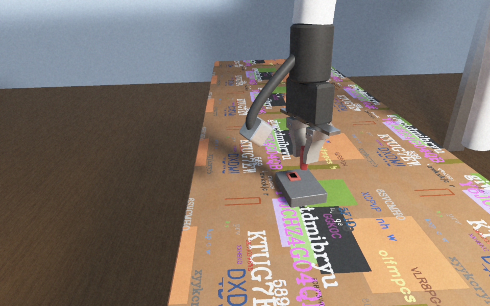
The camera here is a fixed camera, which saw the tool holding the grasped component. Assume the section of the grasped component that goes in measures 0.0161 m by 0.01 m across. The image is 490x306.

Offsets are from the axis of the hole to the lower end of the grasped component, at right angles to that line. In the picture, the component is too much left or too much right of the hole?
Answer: Too much right

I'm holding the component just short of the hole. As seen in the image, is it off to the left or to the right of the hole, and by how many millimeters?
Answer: To the right, 15.4 mm
